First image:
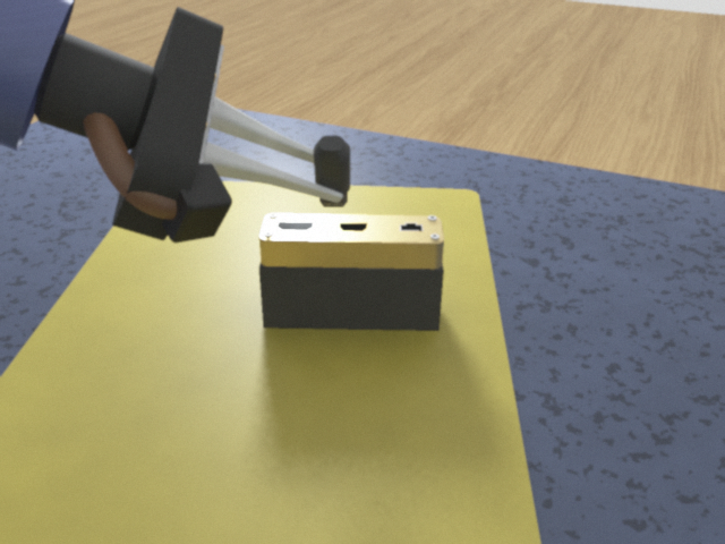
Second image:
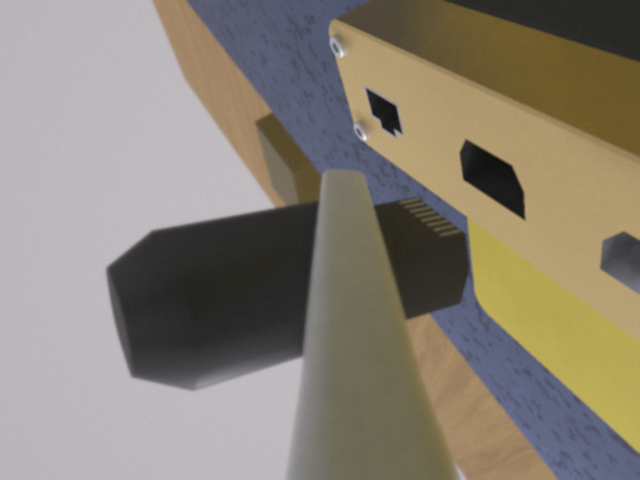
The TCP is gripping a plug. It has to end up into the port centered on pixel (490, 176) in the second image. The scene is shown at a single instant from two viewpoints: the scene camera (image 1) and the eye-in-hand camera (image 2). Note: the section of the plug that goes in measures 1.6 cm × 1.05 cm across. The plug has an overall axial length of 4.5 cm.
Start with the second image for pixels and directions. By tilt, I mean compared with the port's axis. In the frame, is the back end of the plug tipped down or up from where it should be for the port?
up
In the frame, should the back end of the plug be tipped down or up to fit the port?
down
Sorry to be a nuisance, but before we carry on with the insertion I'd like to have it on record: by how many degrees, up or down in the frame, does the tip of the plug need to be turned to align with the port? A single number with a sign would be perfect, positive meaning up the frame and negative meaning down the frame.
+15.7°
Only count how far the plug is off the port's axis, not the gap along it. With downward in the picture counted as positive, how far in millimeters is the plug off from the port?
+4.5 mm
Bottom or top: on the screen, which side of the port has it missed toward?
bottom
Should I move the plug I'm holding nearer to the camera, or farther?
I should move it farther.
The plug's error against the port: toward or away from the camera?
Toward
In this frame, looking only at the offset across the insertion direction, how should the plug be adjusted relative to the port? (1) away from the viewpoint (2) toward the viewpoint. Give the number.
1
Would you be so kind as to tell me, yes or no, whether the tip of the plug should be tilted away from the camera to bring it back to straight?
No
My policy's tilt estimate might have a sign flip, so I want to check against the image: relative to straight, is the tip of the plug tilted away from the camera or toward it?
The tip is tilted away from the camera.
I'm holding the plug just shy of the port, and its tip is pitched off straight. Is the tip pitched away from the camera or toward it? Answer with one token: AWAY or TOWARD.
AWAY
